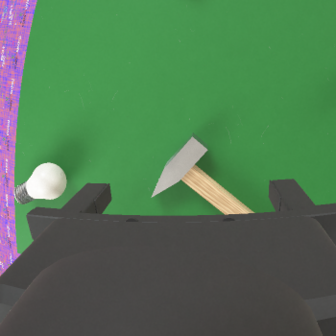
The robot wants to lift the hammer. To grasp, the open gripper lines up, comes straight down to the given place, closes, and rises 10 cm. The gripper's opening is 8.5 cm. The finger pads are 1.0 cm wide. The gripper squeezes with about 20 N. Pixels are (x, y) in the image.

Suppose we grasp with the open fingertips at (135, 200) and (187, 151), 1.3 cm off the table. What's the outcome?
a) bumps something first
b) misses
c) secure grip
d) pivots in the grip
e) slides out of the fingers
a
